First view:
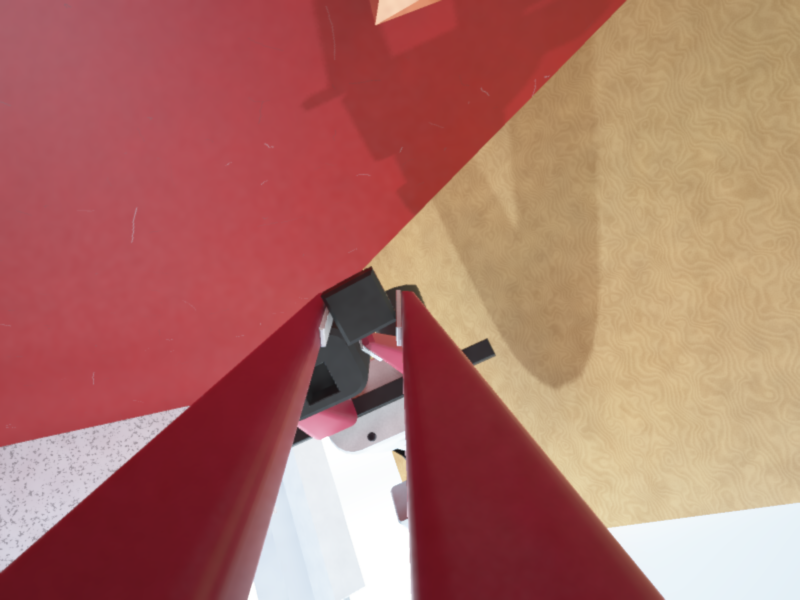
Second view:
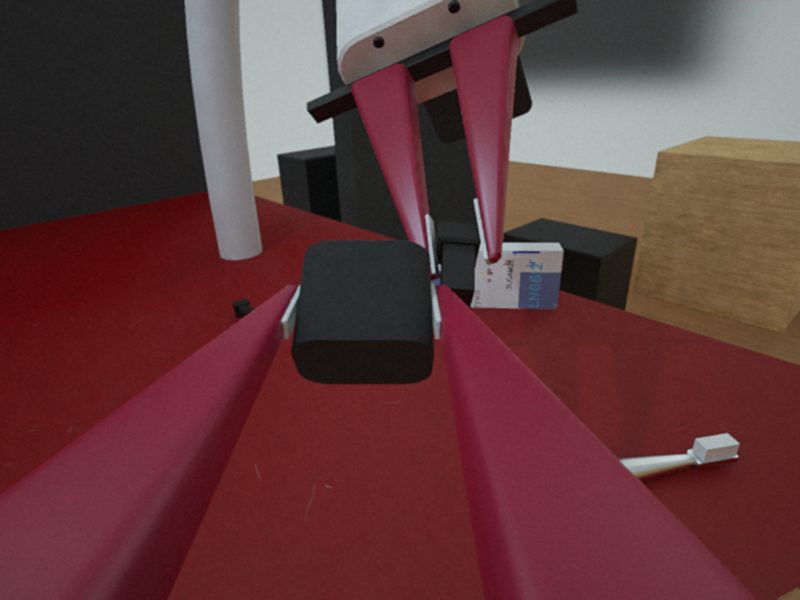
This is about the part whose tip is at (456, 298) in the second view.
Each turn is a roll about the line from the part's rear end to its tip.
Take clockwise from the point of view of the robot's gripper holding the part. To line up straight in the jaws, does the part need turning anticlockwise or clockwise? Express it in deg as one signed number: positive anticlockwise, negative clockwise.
-27
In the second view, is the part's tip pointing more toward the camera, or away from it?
Toward
